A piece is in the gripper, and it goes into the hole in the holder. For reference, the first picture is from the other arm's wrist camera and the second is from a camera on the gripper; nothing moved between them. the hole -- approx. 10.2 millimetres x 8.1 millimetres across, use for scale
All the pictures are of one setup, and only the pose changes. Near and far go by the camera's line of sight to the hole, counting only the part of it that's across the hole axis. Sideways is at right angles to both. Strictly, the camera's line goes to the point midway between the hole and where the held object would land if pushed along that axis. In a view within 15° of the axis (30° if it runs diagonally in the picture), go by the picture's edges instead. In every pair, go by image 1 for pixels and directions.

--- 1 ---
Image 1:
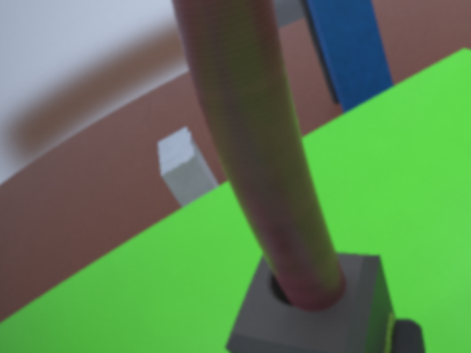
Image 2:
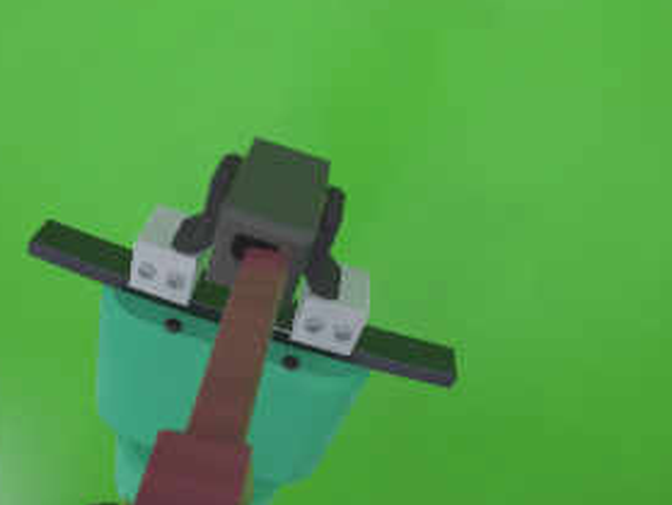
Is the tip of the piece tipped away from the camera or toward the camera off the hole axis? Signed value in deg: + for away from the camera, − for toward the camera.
0

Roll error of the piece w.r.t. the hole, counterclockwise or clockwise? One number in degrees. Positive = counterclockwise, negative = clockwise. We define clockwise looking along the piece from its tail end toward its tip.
+12

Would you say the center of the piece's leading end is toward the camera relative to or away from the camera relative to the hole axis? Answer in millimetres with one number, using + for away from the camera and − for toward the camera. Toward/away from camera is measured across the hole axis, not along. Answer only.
-3

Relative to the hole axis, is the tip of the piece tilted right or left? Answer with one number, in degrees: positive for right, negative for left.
0

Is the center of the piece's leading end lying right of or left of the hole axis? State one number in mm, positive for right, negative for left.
+2

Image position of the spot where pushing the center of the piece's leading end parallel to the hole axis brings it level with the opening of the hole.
(315,285)

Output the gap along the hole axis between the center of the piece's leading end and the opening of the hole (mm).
0 mm

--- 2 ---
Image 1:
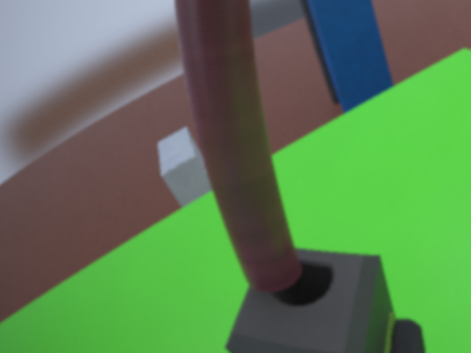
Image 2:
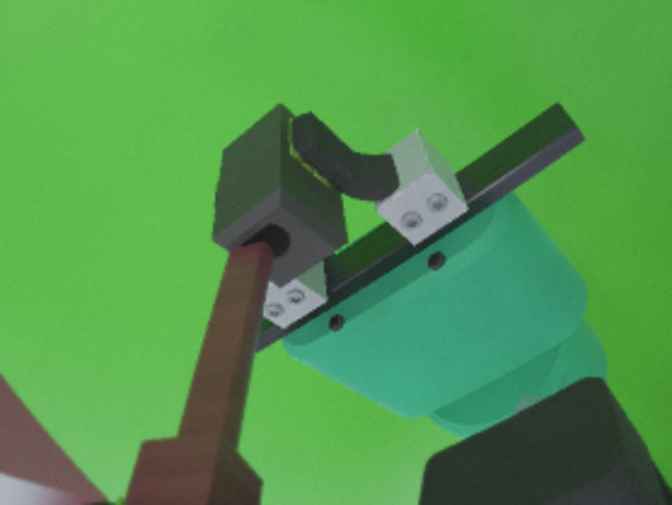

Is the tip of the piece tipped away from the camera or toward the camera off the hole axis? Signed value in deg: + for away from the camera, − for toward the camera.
-8

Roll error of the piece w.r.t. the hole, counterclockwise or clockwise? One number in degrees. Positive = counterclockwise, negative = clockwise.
-21

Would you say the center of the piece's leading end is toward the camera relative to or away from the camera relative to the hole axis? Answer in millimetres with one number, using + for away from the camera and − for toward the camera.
+3

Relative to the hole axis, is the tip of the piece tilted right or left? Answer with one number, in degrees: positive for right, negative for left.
-7

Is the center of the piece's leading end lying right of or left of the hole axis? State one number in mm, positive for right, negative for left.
-3

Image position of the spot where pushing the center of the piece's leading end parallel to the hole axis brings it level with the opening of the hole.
(274,273)

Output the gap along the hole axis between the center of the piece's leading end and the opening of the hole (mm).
1 mm

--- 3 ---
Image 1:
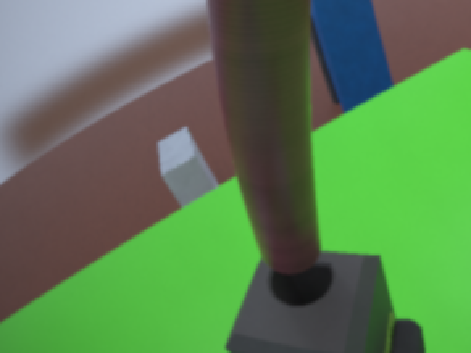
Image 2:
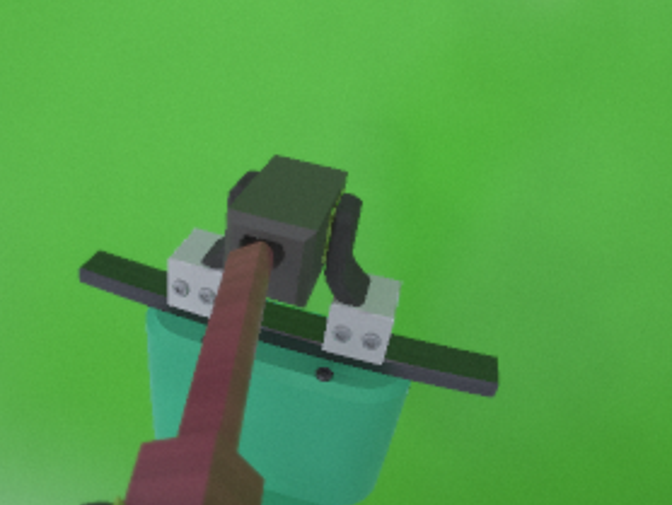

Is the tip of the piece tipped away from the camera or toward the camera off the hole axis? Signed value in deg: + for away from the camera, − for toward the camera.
+10

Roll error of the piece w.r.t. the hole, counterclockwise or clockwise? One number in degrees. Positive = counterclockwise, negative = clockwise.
+31

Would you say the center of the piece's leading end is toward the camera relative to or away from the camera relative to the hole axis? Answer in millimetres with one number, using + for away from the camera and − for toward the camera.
+2

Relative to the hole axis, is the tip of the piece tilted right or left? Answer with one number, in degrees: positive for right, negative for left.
-6

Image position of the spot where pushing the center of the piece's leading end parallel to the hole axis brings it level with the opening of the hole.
(299,267)

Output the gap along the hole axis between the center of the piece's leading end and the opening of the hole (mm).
5 mm

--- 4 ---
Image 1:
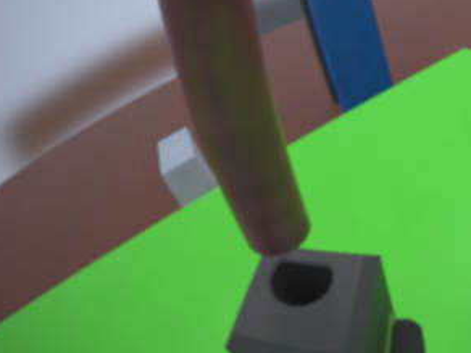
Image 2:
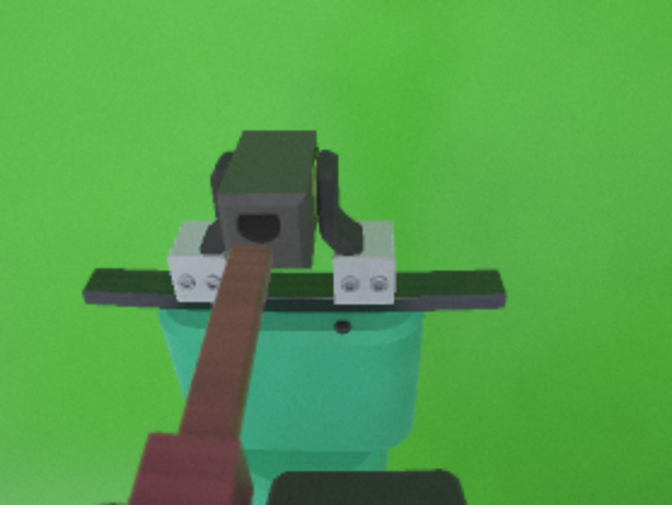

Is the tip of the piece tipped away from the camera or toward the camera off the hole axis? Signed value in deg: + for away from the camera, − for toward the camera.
0

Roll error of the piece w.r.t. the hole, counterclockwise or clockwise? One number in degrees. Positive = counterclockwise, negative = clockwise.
0

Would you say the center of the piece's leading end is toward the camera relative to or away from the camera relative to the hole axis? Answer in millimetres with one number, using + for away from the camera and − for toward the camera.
0

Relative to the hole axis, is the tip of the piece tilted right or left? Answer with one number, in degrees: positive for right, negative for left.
0

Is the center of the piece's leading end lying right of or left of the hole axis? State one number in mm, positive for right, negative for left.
0

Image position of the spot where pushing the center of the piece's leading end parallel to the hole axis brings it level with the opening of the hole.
(300,277)

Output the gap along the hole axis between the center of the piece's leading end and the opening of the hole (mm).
11 mm
